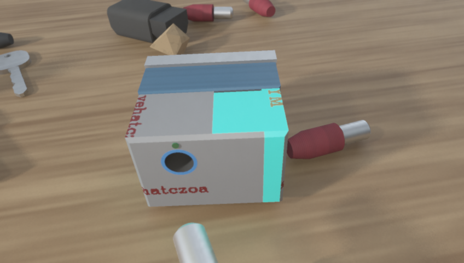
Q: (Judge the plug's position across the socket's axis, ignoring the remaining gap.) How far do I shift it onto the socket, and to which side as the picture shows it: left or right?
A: 4.4 mm to the left

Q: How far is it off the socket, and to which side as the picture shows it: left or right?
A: 4.4 mm to the right

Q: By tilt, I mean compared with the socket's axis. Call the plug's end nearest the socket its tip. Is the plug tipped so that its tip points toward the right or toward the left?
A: Its tip points toward the left.

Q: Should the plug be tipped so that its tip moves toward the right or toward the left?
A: Its tip should move toward the right.
